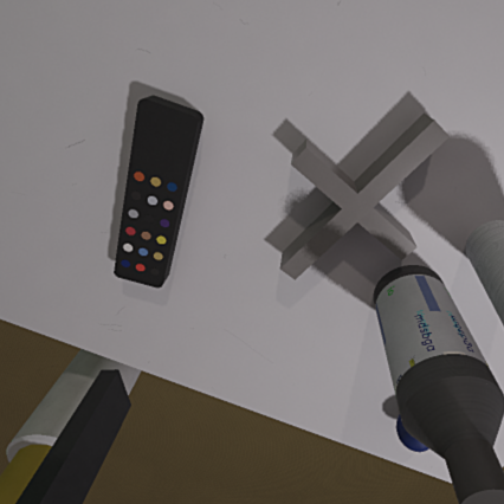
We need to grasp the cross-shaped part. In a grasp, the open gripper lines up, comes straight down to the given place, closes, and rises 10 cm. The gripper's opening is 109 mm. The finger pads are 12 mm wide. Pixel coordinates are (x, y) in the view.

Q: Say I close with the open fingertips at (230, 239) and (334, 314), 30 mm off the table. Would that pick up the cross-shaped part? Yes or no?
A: No
